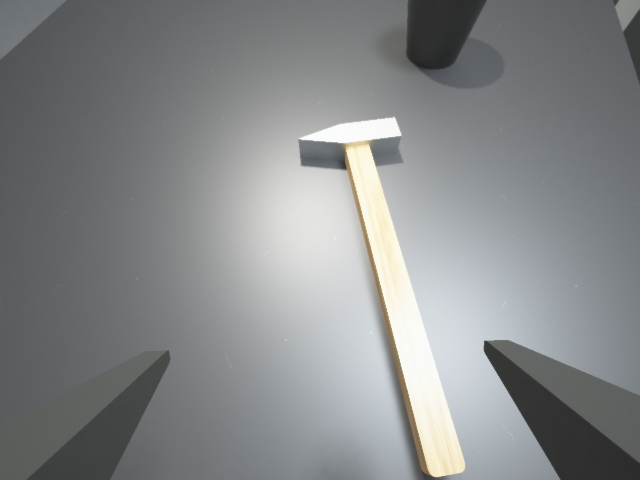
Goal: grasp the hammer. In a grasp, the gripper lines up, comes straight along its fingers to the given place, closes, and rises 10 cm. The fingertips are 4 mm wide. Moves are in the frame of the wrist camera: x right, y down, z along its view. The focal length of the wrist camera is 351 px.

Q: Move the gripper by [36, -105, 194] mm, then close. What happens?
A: It's held firmly, and lifts cleanly.

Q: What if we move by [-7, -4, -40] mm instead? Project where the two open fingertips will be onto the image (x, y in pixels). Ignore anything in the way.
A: [59, 395] and [540, 380]

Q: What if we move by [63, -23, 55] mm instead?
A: [348, 269] and [561, 262]

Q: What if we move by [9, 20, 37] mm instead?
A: [227, 373] and [465, 366]

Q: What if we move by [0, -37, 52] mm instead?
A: [216, 241] and [432, 234]

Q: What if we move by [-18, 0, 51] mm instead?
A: [178, 319] and [395, 312]

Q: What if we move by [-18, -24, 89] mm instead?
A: [203, 264] and [380, 258]

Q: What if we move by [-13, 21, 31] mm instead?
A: [169, 380] and [417, 372]
